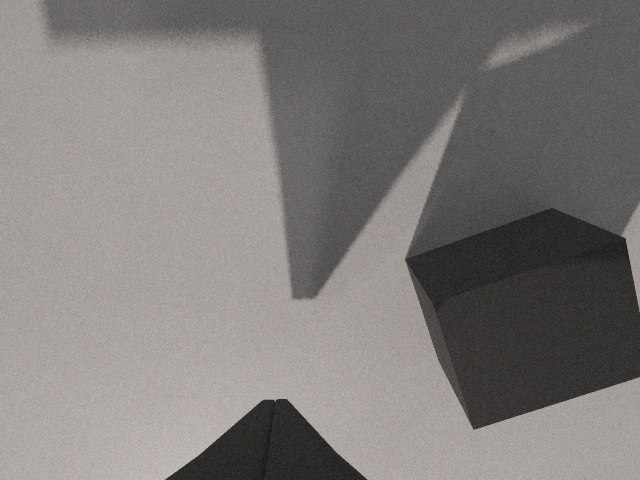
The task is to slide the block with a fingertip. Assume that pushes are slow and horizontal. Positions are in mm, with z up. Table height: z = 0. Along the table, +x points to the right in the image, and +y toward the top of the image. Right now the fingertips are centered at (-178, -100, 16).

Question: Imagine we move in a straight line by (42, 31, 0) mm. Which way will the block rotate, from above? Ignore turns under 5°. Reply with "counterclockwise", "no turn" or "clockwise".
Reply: clockwise

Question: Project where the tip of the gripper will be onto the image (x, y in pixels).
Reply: (462, 285)

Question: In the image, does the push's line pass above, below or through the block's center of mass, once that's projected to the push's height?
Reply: Above it
